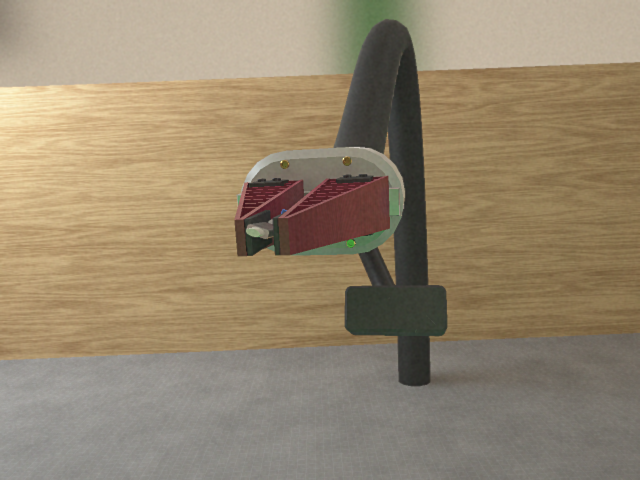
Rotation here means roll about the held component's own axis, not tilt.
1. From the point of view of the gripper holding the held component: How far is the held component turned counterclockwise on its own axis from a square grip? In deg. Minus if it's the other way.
19
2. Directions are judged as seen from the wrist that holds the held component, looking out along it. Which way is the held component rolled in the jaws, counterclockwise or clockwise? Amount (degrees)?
Counterclockwise, 19°
